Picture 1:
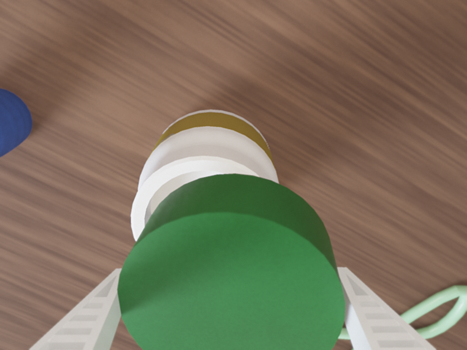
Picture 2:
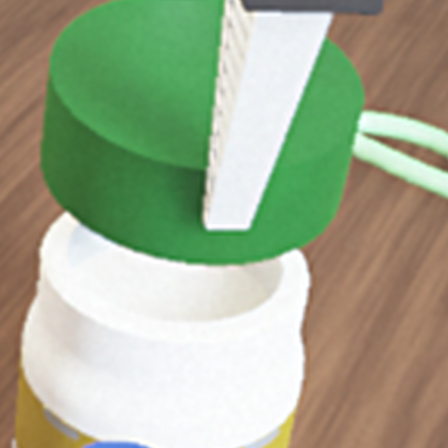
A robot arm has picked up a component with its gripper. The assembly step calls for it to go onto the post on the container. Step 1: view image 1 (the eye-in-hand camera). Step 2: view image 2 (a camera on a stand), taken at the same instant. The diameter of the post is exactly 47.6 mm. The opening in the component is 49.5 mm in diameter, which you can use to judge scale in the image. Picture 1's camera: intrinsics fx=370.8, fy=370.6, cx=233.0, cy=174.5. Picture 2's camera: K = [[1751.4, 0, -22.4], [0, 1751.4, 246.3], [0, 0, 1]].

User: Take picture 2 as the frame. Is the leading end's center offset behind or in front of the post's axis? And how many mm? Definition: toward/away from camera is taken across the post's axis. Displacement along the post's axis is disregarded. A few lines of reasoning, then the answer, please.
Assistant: Picture 2: leading end at [189, 169], post at [174, 257]
Picture 1: leading end at [235, 258], post at [206, 227]
Let g be the gap along the axis, d the offset away from picture 2's camera, and s the offset to the right in picture 2
s ≈ 0.4 mm
In picture 2 it looks 16.1 mm out along the axis: 0.83 g + 0.56 d = 16.1
In picture 1 it looks 9.5 mm across the axis (right is positive): 0.99 d - 0.11 s = 9.5
Solving: g = 12.9 mm, d = 9.6 mm
Answer: 9.6 mm behind
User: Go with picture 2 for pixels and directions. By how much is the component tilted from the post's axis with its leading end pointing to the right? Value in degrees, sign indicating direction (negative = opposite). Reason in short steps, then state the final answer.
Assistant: Leading end at [189, 169]
20 mm back along its center line: [206, 77]
If it were straight, that would be at [203, 71]
The difference has a component of 3.1 px to the right
At about 5.83 px/mm, that's 3.1 / 5.83 = 0.5 mm
Its back end leans asin(0.5 / 20) = 1° that way, so its leading end points to the left
Answer: -1
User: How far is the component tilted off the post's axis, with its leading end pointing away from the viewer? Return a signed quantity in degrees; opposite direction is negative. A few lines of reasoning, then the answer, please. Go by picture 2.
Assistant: Leading end at [189, 169]
20 mm back along its center line: [206, 77]
If it were straight, that would be at [203, 71]
The difference has a component of 5.2 px toward the viewer
At about 2.73 px/mm, that's 5.2 / 2.73 = 1.9 mm
Its back end leans asin(1.9 / 20) = 5° that way, so its leading end points away from the viewer
Answer: 5
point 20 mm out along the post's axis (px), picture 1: [201, 267]
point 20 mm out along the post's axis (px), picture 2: [188, 162]
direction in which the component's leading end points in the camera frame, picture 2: [-0.06, 0.77, 0.64]
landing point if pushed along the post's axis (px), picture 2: [181, 229]
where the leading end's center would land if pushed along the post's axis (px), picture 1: [235, 234]
